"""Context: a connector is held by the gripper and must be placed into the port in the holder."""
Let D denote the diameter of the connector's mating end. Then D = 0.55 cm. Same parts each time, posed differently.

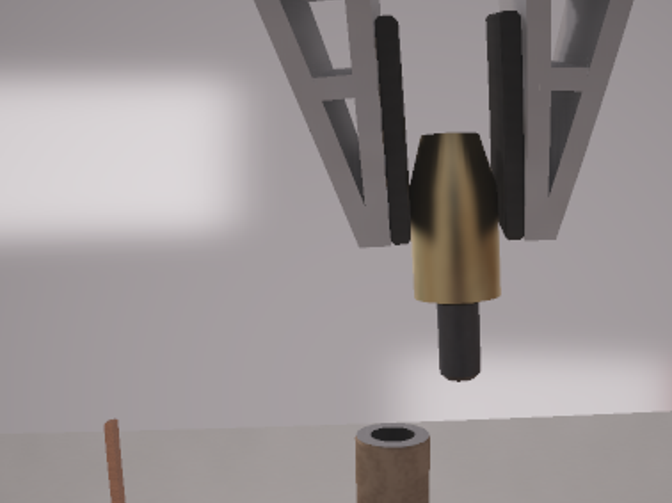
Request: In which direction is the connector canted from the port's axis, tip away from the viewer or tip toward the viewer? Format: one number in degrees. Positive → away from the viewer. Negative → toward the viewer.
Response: 2

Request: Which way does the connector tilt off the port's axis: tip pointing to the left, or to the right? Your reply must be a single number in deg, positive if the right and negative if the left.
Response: 3

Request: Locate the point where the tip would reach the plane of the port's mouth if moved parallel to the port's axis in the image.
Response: (458, 435)

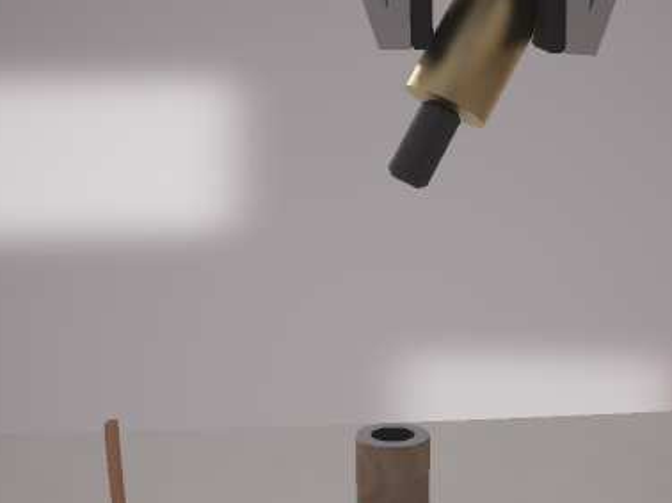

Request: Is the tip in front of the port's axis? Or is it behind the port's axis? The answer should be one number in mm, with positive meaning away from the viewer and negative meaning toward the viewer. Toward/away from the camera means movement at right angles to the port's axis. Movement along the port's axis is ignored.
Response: -0.8

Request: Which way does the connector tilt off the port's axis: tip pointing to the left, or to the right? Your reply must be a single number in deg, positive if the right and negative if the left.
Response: -27

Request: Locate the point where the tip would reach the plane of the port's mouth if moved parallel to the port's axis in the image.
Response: (403, 436)

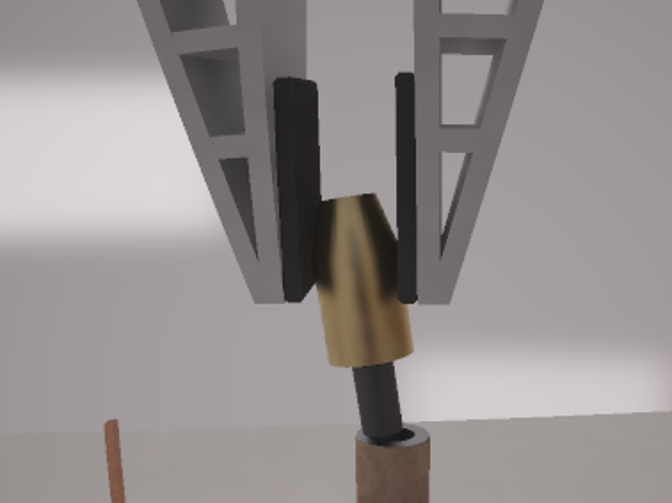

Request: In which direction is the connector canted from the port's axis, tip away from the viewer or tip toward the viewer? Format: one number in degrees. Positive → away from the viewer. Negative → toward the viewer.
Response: 0

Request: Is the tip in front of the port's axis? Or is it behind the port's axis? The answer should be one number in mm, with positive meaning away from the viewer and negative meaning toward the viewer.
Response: -1.5

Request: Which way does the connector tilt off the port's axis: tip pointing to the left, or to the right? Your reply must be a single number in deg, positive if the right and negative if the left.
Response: 8

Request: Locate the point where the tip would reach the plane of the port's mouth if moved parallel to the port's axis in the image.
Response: (383, 438)

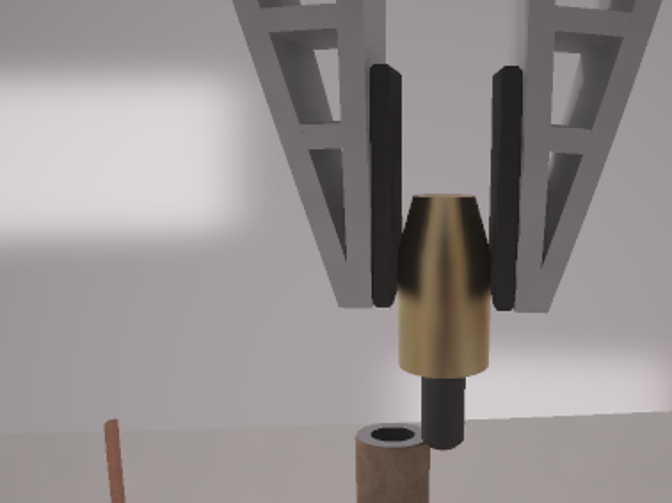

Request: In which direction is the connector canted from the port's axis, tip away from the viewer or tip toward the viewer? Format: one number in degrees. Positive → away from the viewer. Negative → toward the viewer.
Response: 5

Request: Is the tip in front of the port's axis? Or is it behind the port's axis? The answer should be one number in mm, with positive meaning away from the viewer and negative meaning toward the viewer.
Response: -4.4

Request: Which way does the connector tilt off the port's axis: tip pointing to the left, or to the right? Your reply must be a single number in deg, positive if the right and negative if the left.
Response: 1

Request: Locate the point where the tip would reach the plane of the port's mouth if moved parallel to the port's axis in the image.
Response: (442, 446)

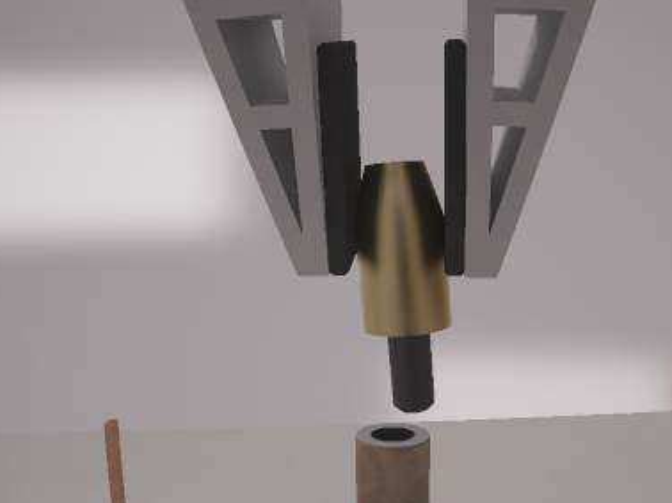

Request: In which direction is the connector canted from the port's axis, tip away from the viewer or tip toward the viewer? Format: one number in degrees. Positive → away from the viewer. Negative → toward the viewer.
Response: 2

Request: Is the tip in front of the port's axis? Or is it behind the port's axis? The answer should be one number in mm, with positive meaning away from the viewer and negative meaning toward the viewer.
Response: -2.1

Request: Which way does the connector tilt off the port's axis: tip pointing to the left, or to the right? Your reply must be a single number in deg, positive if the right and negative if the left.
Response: 5

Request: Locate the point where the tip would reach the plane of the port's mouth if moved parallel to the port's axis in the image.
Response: (414, 440)

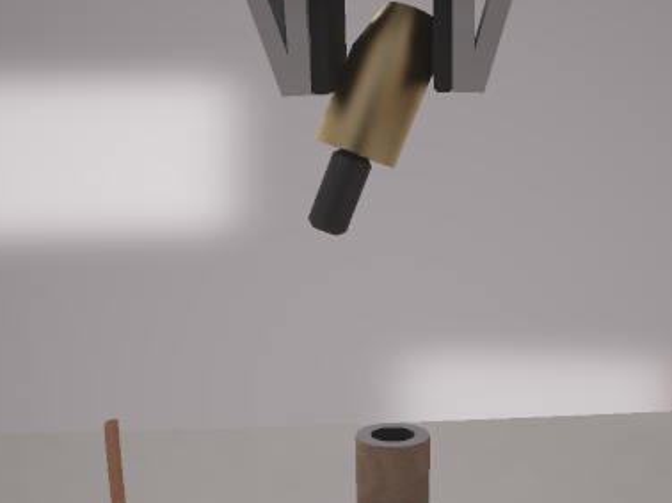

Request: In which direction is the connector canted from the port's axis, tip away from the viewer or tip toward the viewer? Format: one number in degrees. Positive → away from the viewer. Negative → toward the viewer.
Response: 4

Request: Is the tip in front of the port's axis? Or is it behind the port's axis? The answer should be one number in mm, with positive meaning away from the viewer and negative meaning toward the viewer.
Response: 3.7

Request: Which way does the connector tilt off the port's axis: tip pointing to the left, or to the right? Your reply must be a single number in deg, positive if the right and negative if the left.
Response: -21

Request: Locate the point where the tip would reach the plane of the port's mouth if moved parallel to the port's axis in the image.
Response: (329, 426)

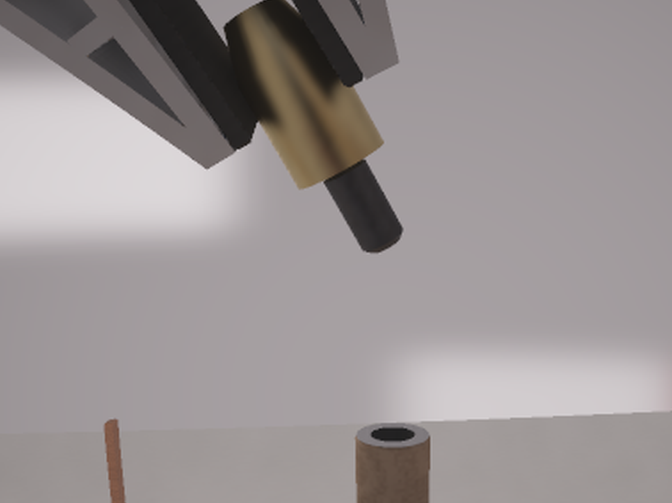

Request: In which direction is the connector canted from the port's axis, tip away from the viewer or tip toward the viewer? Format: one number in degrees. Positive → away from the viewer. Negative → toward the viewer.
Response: 14

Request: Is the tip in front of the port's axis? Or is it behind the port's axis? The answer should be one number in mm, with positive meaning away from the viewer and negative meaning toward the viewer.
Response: -6.2

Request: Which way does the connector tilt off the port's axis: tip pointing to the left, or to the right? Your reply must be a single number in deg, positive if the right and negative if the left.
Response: 28

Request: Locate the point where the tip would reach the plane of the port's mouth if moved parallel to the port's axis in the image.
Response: (386, 450)
